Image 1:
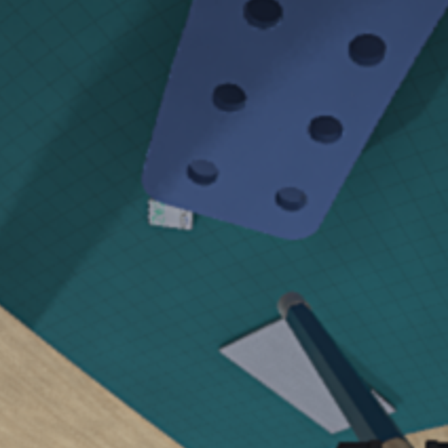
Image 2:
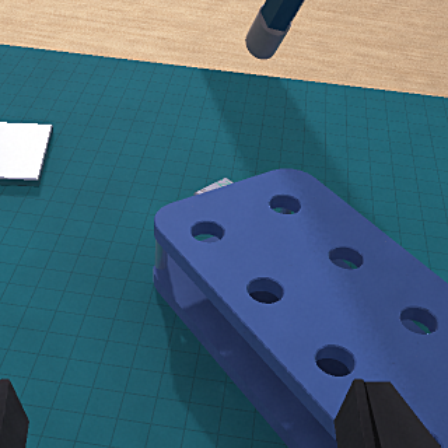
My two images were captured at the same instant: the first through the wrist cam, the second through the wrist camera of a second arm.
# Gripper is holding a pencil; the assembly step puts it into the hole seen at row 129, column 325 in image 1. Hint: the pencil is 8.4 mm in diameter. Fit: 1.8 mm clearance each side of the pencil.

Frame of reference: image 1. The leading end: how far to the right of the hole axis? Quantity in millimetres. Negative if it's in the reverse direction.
-3.2
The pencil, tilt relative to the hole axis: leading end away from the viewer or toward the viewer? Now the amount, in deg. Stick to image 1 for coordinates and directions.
32 degrees away
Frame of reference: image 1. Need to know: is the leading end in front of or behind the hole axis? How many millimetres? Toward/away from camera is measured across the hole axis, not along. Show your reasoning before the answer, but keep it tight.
Image 1: leading end at [290, 304], hole at [325, 129]
Image 2: leading end at [259, 46], hole at [265, 290]
Let g be the gap along the axis, d the offset away from image 1's camera, and s the offset to the right in image 1
s ≈ -3.2 mm
In image 1 it looks 52.8 mm out along the axis: 0.56 g + 0.83 d + 0.01 s = 52.8
In image 2 it looks -14.2 mm across the axis (right is positive): -0.86 d - 0.51 s = -14.2
Solving: g = 67.1 mm, d = 18.4 mm
Final answer: 18.4 mm behind
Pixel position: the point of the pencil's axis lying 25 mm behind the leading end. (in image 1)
[309, 331]
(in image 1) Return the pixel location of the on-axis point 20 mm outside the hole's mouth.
[320, 163]
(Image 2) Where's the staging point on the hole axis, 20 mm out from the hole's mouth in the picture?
[276, 239]
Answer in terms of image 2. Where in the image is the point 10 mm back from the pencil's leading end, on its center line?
[275, 18]
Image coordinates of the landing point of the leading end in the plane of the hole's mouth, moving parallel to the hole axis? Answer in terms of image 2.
[229, 258]
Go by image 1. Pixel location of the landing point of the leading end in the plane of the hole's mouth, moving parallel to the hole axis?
[310, 169]
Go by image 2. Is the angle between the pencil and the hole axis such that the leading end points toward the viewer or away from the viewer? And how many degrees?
31 degrees away
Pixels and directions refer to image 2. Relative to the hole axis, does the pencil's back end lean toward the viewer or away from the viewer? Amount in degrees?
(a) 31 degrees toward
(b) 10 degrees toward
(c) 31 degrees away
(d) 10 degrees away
a
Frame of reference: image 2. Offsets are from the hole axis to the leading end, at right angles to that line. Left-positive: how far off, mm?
13.6 mm
